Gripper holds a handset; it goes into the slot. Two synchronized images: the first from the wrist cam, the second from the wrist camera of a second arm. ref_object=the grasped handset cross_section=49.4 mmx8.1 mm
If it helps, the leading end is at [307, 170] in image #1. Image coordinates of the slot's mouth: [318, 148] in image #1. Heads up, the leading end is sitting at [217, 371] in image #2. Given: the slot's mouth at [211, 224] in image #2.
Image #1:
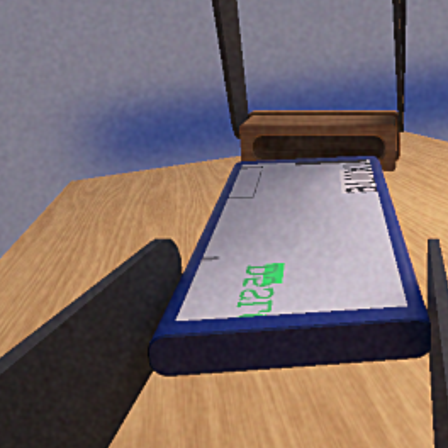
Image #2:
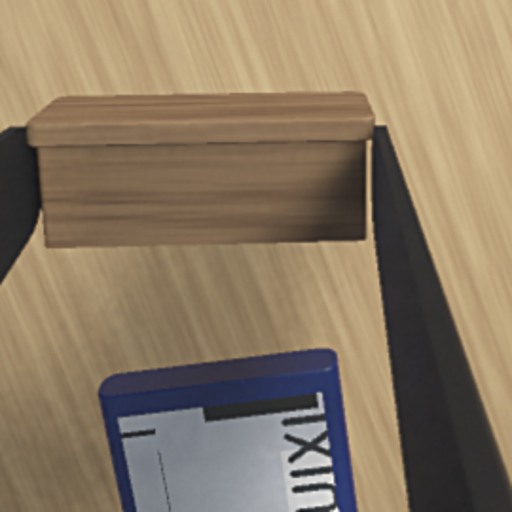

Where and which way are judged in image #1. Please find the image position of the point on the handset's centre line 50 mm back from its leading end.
[303, 219]

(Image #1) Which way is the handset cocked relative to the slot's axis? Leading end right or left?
Left

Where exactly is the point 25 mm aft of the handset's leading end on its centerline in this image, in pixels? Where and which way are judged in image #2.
[235, 475]

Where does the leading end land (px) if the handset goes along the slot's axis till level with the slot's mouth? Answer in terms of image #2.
[212, 224]

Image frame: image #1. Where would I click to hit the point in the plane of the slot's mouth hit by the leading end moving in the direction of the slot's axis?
[318, 148]

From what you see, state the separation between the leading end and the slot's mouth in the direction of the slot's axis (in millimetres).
32 mm

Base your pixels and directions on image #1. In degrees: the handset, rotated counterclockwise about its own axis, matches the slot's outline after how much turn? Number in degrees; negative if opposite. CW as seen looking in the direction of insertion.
-0.8

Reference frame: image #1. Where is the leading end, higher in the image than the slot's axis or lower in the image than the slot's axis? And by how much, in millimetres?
0 mm

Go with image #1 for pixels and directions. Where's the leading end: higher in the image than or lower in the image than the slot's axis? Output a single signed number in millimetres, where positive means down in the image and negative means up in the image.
0

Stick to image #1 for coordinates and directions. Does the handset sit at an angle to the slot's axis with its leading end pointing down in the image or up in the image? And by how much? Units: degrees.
Up, 0.9°
